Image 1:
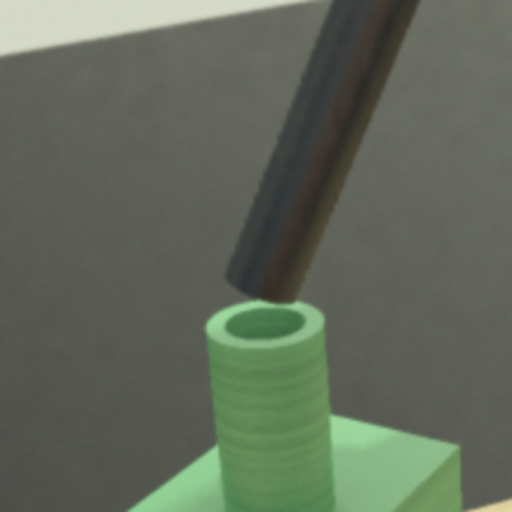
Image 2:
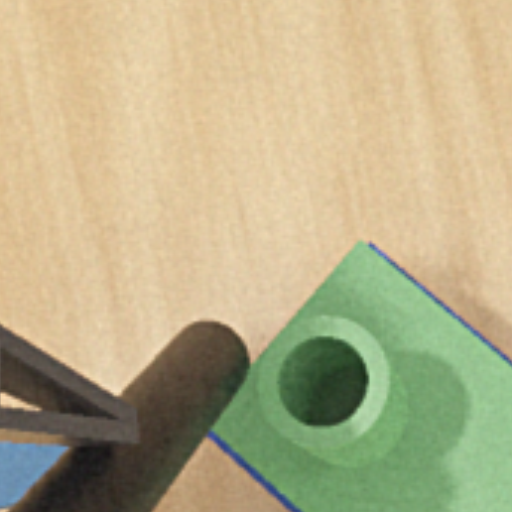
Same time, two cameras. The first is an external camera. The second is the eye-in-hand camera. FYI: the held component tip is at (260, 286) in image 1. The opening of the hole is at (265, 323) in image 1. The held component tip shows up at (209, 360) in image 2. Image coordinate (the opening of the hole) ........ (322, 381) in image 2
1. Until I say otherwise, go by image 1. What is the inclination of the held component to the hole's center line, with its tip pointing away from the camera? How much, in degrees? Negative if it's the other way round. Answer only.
-1
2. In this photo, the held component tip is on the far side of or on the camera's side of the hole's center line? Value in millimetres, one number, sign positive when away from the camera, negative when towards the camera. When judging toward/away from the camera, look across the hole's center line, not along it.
-15.9
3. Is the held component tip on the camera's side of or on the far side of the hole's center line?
Camera's side
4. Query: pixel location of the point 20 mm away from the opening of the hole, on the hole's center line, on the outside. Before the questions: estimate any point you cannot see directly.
(256, 220)
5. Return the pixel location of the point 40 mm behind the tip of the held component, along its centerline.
(348, 66)
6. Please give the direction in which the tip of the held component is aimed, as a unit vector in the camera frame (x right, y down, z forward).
[-0.38, 0.87, 0.32]
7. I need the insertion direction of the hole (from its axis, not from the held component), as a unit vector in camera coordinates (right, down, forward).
[0.04, 0.91, 0.40]
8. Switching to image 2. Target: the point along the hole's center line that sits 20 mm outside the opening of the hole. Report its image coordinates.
(303, 362)
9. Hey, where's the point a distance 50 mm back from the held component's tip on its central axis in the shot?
(116, 472)
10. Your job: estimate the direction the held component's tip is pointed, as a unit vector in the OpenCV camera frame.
[0.26, -0.42, 0.87]
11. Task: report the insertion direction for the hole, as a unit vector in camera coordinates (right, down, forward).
[0.26, -0.01, 0.97]
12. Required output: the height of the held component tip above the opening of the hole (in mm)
13.9 mm
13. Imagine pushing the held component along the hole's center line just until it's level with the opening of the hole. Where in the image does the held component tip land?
(227, 373)
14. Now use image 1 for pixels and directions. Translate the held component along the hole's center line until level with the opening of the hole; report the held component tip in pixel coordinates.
(266, 360)
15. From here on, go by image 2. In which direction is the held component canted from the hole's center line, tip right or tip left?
Right
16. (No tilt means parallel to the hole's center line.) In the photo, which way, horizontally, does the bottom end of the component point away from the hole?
Right
